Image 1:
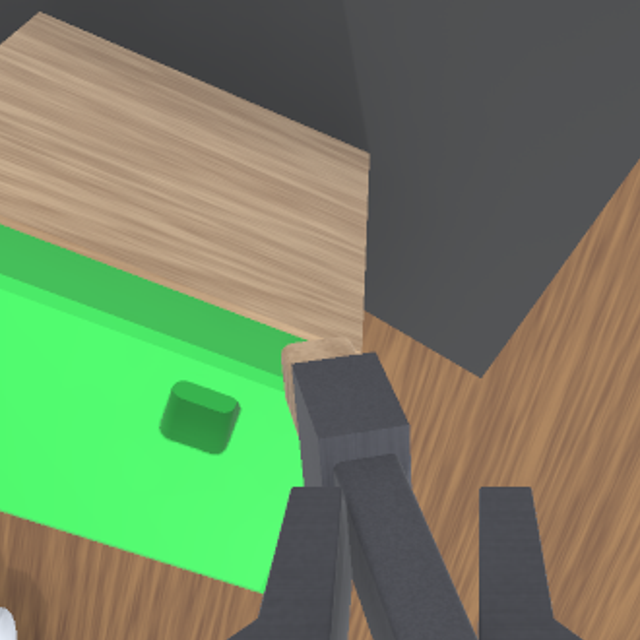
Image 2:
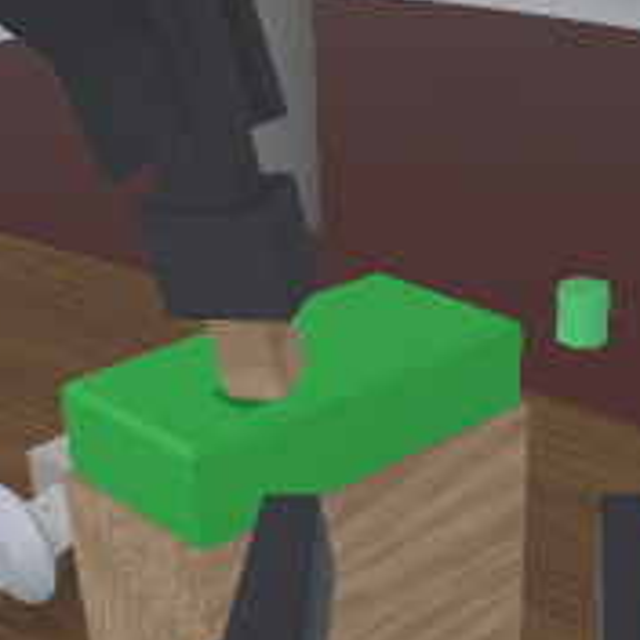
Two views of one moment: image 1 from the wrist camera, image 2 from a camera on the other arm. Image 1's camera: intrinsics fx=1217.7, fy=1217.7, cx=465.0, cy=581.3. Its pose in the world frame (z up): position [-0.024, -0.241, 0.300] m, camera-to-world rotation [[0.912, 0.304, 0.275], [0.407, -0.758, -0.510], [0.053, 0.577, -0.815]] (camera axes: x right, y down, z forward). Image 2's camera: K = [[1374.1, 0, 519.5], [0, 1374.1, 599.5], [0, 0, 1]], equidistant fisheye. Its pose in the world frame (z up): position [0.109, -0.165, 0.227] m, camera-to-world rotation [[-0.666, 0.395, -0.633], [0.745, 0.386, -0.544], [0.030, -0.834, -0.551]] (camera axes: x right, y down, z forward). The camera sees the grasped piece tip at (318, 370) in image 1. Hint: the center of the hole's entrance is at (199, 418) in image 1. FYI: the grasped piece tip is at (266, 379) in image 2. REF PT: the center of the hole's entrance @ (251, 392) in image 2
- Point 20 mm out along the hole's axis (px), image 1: (181, 485)
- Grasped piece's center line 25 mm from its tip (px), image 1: (356, 470)
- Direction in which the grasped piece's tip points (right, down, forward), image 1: [-0.28, -0.62, 0.73]
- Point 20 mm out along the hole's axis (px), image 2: (244, 280)
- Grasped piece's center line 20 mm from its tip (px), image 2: (233, 264)
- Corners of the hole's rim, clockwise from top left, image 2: (207, 393), (256, 373), (295, 391), (246, 411)
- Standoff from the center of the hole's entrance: 12.8 mm
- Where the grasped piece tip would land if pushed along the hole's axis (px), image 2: (271, 456)
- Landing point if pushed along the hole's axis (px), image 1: (321, 332)
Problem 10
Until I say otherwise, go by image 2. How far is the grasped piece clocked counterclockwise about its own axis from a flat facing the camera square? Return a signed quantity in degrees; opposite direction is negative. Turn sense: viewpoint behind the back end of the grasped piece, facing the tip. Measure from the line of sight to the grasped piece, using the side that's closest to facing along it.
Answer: -34
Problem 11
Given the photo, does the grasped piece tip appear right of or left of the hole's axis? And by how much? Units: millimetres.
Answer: 2.5 mm right
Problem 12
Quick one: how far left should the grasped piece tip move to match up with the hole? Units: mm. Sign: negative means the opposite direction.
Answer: 2.5
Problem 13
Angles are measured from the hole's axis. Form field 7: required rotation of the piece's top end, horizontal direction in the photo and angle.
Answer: Right, 11°
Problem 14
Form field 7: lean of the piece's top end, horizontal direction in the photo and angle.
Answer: Left, 11°
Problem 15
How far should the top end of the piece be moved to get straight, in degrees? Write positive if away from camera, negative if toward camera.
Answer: +9°
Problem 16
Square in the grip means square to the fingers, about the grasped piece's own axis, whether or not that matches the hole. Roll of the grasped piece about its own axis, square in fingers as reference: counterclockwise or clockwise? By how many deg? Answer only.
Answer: 1° clockwise
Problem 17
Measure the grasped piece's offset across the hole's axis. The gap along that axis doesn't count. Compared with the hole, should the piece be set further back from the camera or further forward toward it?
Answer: Further back
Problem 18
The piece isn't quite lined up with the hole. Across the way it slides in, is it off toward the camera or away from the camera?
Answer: toward
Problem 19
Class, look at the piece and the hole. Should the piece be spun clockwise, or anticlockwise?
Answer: clockwise
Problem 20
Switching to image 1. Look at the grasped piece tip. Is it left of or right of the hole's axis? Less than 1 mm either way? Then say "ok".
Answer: Right
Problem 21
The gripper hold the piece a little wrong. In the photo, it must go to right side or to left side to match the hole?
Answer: Left side
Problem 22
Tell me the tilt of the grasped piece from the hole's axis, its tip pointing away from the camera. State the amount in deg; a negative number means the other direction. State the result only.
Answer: -1
